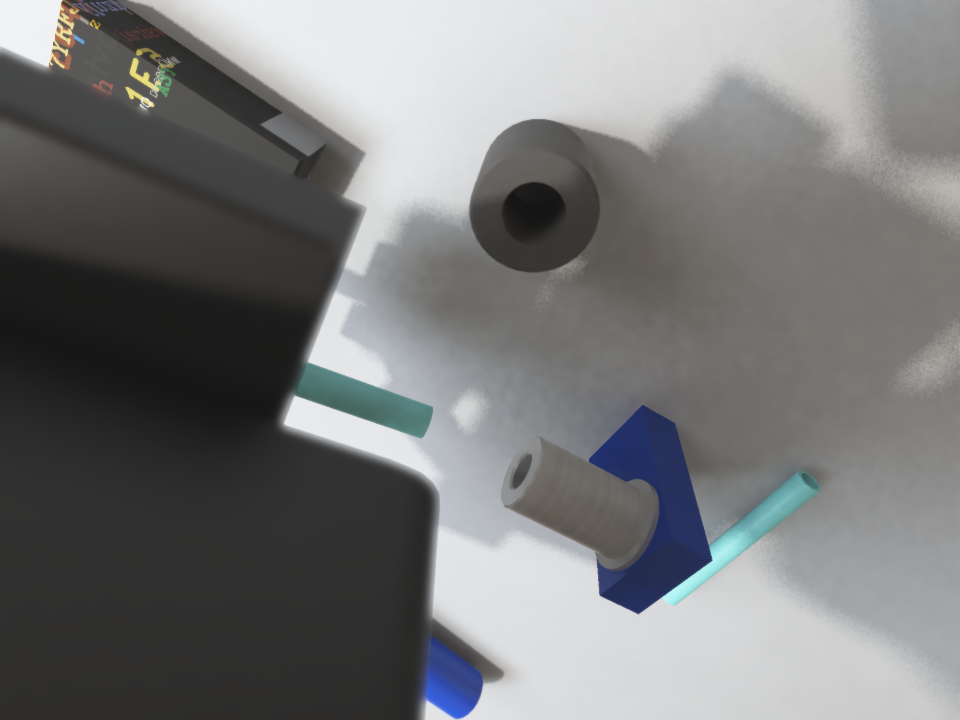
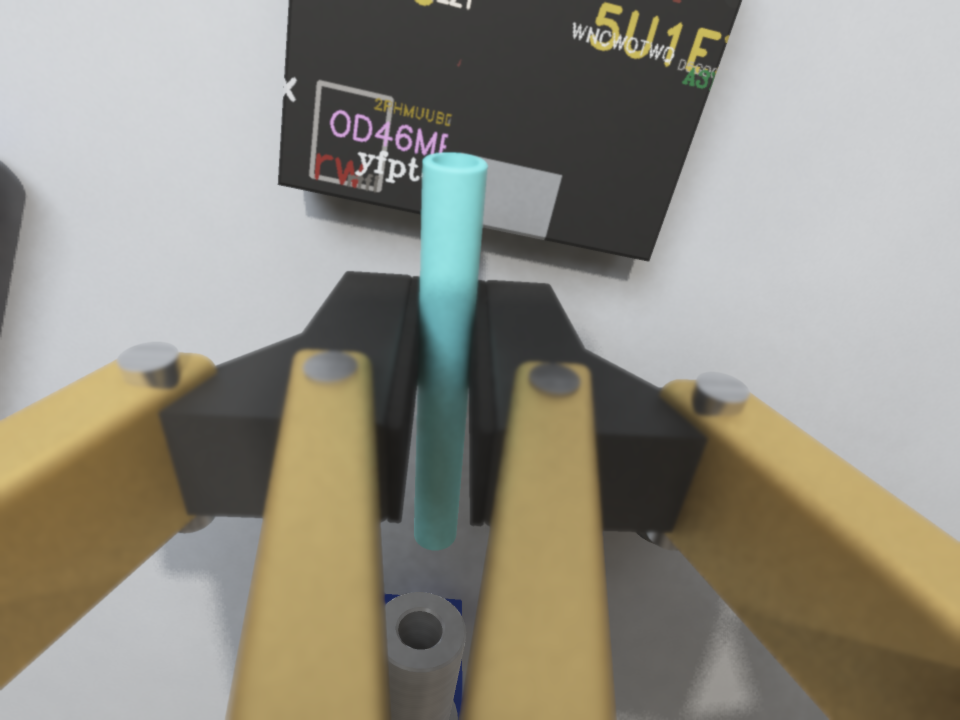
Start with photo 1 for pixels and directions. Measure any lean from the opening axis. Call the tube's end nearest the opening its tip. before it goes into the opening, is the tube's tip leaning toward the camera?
no

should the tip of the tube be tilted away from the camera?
no

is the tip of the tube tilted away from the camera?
yes

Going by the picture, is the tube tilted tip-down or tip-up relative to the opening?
tip-up

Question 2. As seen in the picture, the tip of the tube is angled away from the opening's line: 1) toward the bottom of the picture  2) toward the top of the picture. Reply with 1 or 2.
2
